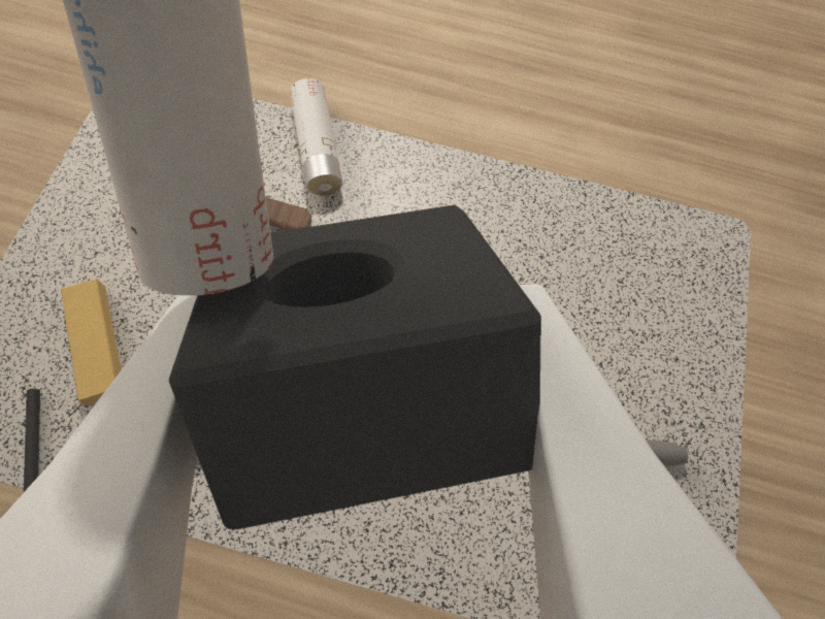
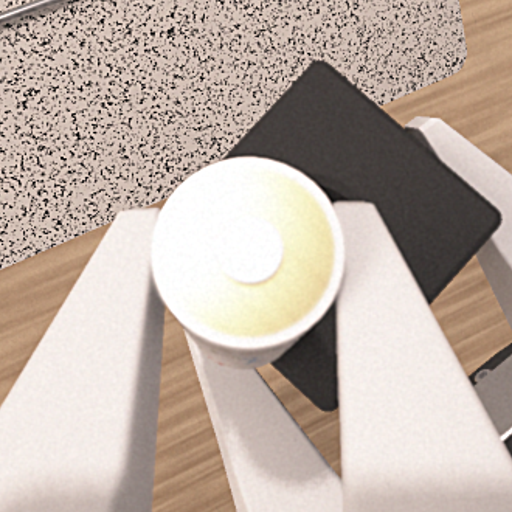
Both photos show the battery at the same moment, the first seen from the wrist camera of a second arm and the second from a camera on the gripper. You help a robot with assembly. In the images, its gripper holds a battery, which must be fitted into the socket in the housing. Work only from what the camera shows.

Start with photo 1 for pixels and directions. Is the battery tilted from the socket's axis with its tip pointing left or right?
left
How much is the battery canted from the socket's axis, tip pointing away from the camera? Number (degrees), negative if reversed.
3.6
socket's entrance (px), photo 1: [329, 269]
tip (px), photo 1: [208, 264]
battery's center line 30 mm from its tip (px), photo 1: [168, 67]
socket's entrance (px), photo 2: [309, 238]
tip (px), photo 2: [243, 312]
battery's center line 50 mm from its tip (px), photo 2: [246, 276]
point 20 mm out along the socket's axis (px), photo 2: [306, 221]
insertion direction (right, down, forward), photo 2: [0.04, 0.13, 0.99]
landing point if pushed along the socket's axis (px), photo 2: [245, 314]
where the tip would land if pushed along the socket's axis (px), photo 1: [215, 289]
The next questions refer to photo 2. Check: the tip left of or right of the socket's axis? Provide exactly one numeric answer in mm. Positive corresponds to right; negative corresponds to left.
-12.2
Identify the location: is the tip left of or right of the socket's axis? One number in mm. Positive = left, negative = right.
12.2
